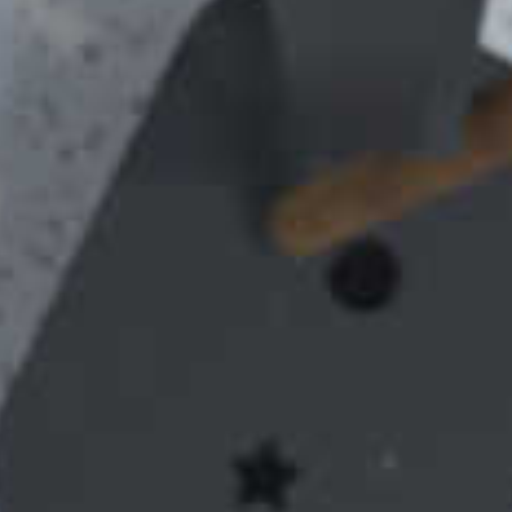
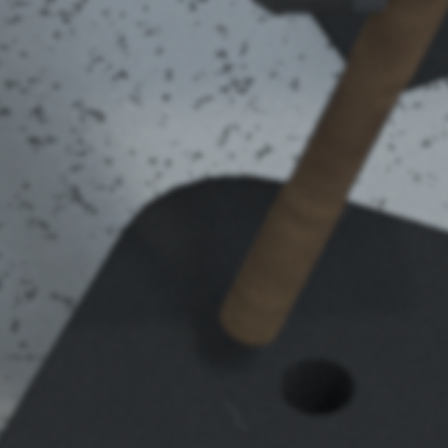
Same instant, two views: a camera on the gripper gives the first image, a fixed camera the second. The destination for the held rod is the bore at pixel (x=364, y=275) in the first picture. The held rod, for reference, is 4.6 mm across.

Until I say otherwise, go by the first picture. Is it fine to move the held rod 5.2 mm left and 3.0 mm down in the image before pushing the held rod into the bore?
Not yet. That move goes the wrong way. Tilt the held rod's upper end 18° left, pivoting on its lower end. Move the held rod 5.2 mm right and 3.0 mm down in the image. Then guide it straight in.
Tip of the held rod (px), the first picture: (298, 226)
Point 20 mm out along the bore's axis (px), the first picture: (382, 234)
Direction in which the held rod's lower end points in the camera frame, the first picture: [-0.31, -0.05, 0.95]
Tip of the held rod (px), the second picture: (248, 323)
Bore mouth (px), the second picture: (317, 387)
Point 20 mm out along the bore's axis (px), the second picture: (328, 210)
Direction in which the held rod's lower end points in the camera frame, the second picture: [-0.22, 0.61, 0.76]
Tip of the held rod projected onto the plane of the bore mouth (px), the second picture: (246, 359)
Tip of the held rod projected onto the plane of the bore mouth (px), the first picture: (296, 235)

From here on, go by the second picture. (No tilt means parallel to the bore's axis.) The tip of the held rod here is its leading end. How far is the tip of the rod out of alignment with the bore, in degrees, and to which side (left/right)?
18 degrees, left

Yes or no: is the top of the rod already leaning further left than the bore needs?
no

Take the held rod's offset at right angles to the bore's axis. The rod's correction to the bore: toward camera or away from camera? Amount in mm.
Toward camera, 2.5 mm.

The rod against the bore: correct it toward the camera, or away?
toward the camera
